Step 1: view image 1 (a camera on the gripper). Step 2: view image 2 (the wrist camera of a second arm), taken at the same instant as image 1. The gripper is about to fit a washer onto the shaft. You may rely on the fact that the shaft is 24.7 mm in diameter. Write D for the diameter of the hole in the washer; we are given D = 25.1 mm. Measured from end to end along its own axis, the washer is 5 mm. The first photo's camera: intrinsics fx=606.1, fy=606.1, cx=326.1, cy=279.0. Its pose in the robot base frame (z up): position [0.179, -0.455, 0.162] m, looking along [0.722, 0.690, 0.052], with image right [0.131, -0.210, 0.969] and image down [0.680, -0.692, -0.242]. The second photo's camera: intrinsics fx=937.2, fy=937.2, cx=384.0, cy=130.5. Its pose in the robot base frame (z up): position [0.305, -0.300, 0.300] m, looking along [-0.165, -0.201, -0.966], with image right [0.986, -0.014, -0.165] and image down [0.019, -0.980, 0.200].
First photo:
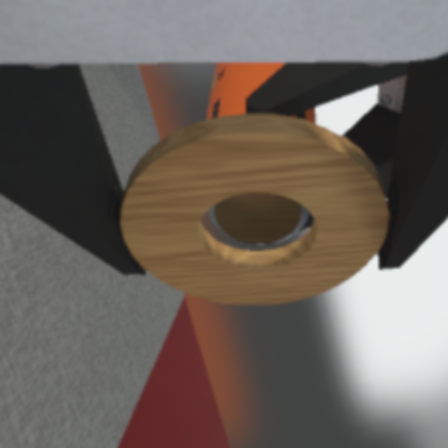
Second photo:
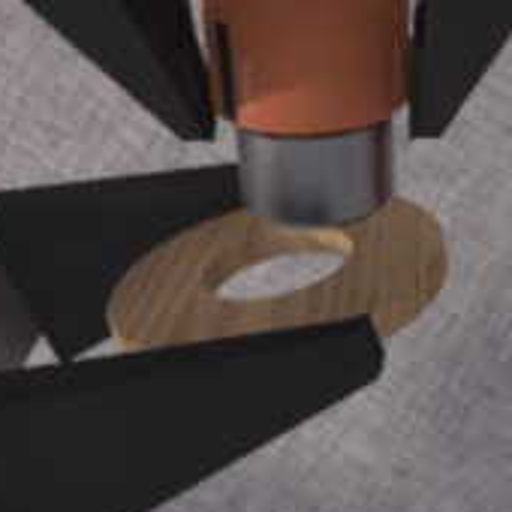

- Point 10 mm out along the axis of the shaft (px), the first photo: x=256, y=241
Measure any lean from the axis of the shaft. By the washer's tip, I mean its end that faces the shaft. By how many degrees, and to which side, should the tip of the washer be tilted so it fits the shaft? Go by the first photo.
3° to the right
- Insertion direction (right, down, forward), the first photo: [-0.05, -0.72, 0.69]
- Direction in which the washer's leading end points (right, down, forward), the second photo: [-0.18, -0.93, -0.31]
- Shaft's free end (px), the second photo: x=320, y=201
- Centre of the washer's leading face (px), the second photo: x=276, y=260
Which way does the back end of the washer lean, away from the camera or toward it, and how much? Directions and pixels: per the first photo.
Away from the camera, 8 degrees.
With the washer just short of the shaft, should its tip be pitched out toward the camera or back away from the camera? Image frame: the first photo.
Back away from the camera
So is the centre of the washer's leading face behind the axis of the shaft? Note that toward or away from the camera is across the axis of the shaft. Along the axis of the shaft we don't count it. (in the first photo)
No
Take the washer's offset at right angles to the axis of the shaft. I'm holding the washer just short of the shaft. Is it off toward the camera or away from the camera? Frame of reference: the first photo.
It's off toward the camera.
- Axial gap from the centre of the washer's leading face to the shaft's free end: 10.1 mm
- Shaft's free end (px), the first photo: x=258, y=212
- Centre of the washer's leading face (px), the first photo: x=257, y=215
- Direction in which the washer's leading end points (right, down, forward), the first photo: [-0.09, -0.81, 0.58]
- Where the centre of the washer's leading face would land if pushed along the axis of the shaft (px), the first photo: x=259, y=186
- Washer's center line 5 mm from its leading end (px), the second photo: x=283, y=287
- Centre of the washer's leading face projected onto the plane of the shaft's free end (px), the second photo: x=271, y=204
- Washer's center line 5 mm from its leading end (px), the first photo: x=258, y=233
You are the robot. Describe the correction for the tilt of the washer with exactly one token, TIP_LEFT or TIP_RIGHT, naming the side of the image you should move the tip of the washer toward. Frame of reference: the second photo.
TIP_RIGHT
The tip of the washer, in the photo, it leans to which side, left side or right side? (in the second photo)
left
